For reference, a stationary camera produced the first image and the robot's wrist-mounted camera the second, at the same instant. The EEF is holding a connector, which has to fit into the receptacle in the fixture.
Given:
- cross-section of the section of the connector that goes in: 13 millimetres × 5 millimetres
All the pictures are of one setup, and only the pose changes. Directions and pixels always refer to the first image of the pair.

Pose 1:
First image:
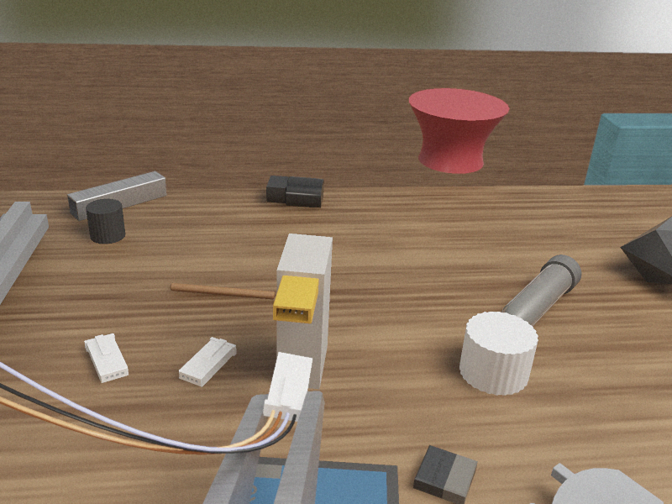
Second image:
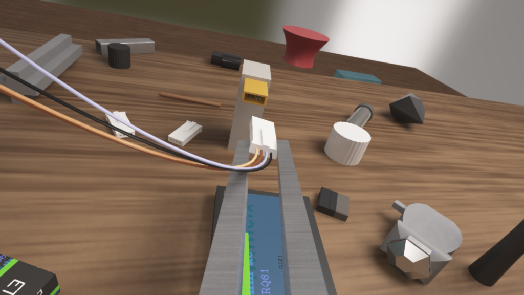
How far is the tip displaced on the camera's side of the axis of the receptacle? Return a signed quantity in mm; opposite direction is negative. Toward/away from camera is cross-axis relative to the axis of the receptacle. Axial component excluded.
-1.7

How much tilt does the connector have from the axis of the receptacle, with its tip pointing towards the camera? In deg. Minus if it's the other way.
-1.0

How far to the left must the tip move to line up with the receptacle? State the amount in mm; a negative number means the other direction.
5.4

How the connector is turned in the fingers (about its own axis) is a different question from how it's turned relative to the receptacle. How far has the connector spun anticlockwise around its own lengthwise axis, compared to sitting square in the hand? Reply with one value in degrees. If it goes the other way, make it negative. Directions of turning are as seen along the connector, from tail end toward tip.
-20.4
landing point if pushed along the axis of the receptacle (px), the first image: x=304, y=320

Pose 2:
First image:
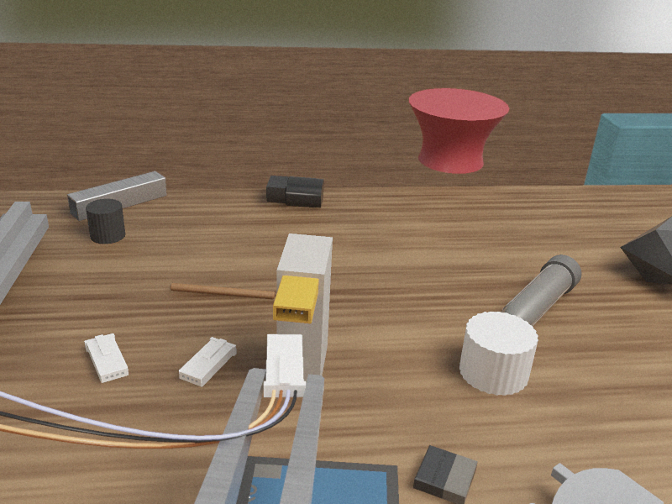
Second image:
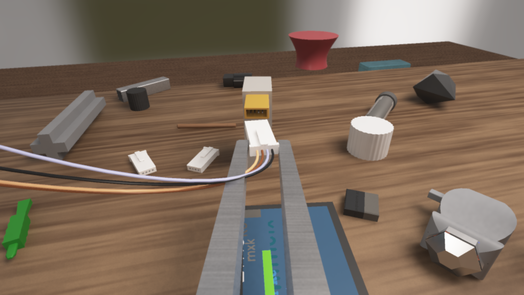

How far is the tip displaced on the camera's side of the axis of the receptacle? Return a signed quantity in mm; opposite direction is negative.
2.0

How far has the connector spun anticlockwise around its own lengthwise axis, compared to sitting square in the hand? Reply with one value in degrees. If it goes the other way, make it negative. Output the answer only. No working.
0.0
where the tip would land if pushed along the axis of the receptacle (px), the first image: x=292, y=310

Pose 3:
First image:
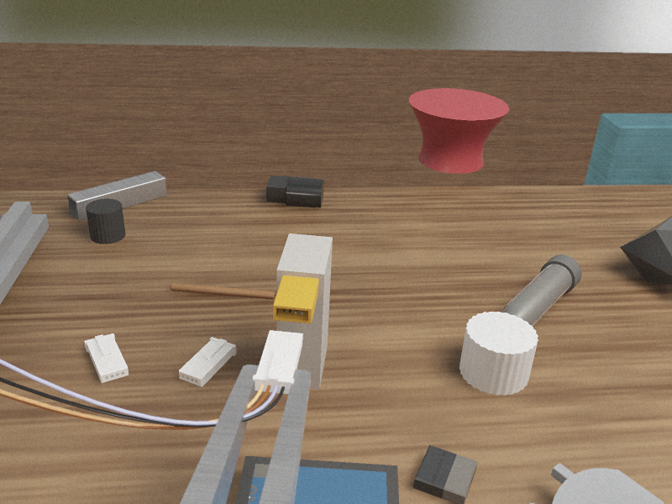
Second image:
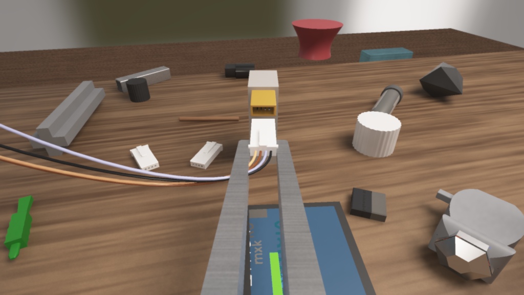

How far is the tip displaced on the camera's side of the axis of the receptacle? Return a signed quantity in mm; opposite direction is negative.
0.0

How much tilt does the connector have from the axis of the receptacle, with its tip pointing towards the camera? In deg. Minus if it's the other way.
0.0

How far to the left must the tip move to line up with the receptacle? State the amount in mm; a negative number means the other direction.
0.0

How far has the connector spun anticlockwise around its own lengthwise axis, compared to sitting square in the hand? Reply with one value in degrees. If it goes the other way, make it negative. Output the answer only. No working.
0.0
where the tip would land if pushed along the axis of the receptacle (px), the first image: x=292, y=314

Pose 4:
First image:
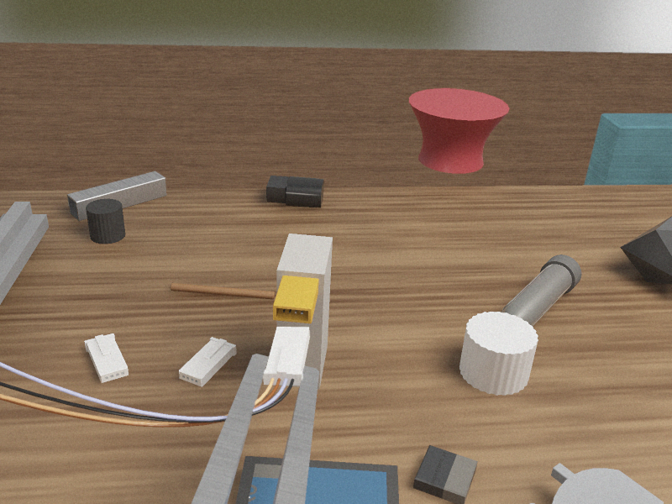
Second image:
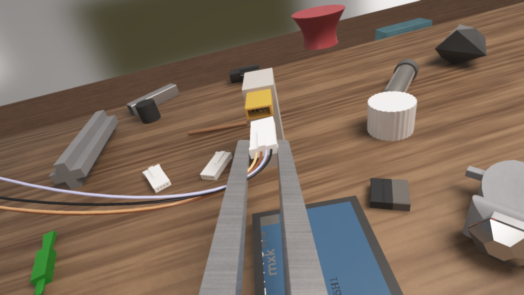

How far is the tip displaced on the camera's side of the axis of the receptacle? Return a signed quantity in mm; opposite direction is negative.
-3.0

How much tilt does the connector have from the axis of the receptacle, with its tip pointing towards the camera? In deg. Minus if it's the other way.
0.0

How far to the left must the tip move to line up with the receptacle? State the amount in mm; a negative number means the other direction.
2.3

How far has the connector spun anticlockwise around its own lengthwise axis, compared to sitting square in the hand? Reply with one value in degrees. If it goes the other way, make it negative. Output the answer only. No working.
15.4
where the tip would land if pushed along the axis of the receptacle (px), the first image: x=296, y=321
